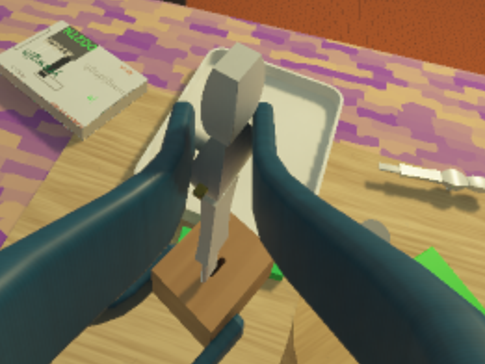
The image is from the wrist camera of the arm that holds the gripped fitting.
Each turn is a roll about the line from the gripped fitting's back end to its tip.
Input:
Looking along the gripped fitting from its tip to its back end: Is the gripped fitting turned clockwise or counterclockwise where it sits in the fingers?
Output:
counterclockwise

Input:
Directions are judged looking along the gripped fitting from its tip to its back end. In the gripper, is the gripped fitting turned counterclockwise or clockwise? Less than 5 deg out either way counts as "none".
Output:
counterclockwise

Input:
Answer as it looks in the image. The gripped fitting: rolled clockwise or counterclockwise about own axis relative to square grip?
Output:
clockwise

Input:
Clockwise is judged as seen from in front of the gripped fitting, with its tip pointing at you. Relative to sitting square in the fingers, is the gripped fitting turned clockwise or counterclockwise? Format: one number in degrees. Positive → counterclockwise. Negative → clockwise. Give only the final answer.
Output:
31
